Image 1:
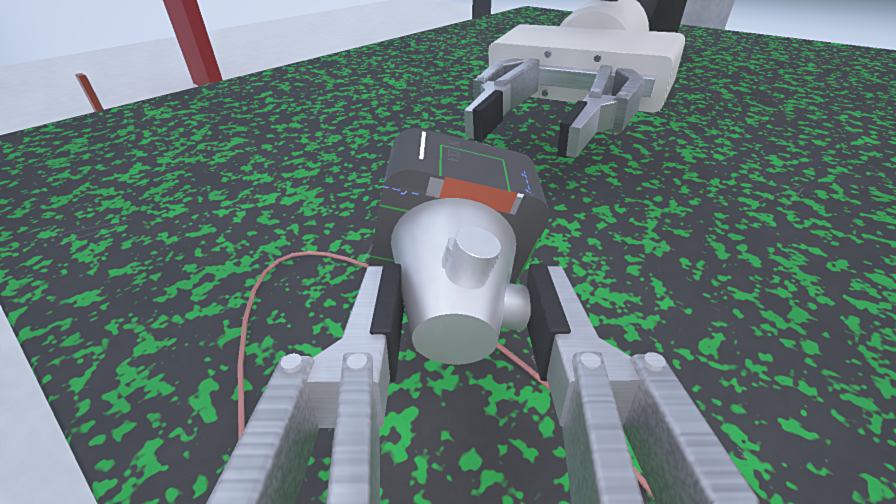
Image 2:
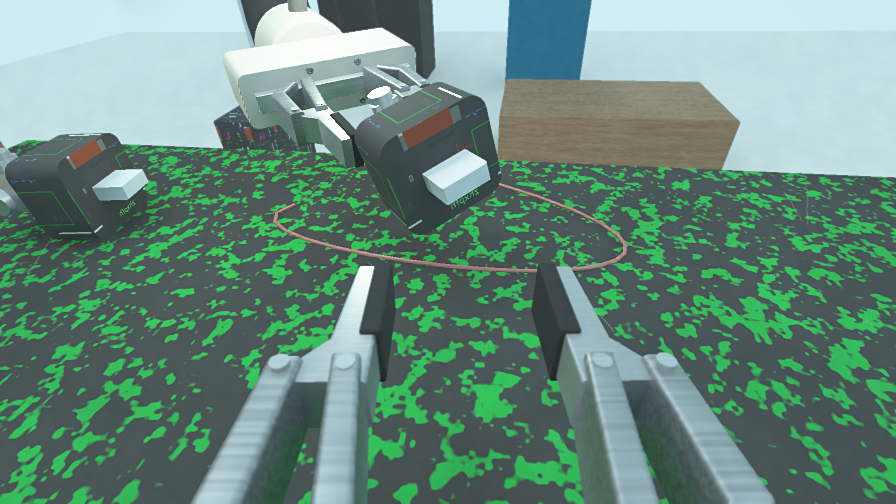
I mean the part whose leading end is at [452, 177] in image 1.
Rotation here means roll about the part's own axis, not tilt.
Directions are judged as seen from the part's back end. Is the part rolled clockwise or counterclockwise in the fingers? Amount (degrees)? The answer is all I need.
clockwise, 14°

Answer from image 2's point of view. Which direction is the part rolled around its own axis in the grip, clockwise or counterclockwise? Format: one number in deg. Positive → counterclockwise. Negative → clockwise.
14

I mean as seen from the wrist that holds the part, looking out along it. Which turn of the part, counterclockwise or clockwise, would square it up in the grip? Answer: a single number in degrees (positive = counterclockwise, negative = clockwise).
14

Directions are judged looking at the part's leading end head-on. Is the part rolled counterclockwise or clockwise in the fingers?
counterclockwise
